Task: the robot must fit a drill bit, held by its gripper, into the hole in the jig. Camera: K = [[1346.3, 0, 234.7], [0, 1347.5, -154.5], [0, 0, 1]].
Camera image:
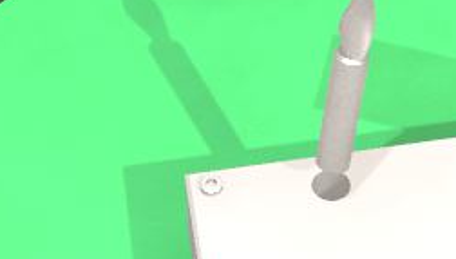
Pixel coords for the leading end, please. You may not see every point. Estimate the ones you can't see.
(332, 165)

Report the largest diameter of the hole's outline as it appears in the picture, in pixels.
39

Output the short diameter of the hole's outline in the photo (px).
30

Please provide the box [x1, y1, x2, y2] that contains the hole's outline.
[311, 170, 350, 200]

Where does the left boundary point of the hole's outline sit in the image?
(311, 184)

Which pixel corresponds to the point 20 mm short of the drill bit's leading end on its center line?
(345, 89)

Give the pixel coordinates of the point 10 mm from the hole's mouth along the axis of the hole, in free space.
(331, 155)

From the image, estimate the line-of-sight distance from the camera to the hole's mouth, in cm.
31.2 cm

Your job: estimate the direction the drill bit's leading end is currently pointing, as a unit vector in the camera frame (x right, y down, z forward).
[-0.11, 0.90, 0.43]

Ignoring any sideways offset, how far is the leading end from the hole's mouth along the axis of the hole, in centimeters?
0.9 cm

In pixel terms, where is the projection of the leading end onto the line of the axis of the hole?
(331, 156)

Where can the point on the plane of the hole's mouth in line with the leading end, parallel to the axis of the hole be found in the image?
(331, 193)

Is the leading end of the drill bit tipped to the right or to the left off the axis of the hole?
Left

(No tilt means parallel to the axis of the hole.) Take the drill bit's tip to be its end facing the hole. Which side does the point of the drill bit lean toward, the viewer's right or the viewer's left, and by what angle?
The viewer's left, 7°

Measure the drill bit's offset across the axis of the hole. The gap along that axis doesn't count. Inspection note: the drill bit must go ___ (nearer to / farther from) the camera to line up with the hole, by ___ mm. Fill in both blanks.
Farther from, 2 mm

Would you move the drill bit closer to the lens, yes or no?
No

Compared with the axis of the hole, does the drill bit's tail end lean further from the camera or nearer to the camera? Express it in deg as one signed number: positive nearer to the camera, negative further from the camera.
-11

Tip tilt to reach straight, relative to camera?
11° away from the camera.
